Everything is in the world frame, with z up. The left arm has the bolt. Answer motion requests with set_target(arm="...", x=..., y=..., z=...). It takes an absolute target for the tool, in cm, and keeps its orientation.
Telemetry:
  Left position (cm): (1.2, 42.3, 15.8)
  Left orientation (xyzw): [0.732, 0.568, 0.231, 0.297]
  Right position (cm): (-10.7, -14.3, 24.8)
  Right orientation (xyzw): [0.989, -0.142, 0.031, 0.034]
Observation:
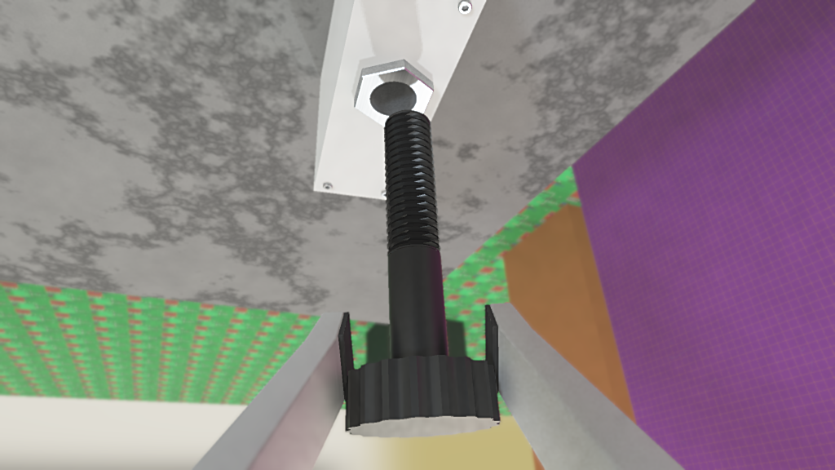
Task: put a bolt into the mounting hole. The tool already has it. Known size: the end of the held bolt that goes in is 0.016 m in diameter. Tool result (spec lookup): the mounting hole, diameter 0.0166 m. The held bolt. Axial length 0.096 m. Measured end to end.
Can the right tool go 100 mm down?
set_target(arm="right", x=-10.7, y=-14.3, z=14.8)
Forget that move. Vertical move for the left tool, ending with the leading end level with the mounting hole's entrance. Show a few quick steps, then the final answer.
Now at (1.2, 42.3, 15.8)
Move by (0.0, 0.0, -1.2)
x: 1.2 + 0.0 = 1.2
y: 42.3 + 0.0 = 42.3
z: 15.8 - 1.2 = 14.6
Answer: set_target(arm="left", x=1.2, y=42.3, z=14.6)
